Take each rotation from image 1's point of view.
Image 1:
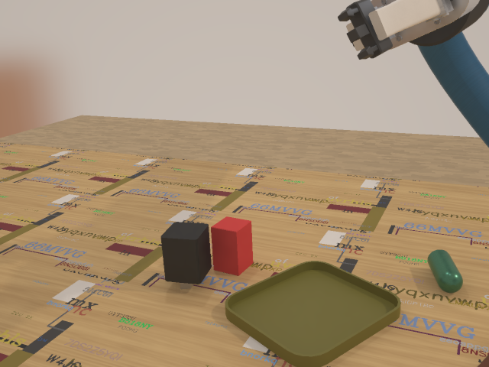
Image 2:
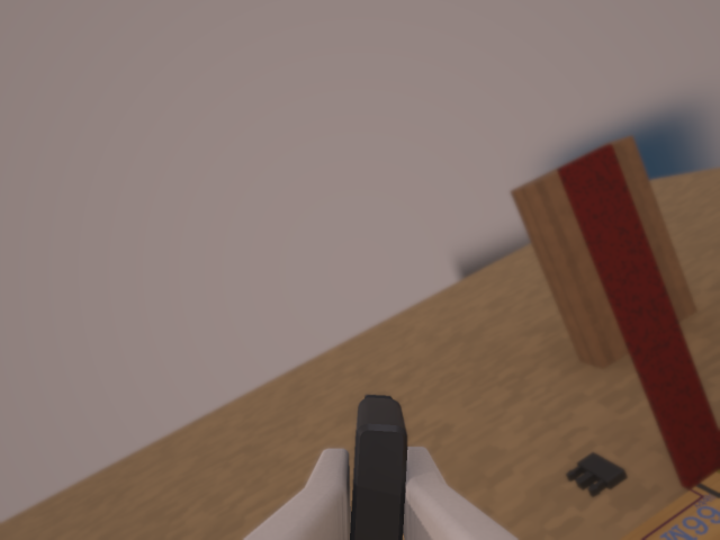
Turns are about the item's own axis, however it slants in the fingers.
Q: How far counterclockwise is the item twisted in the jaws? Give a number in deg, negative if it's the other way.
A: +5
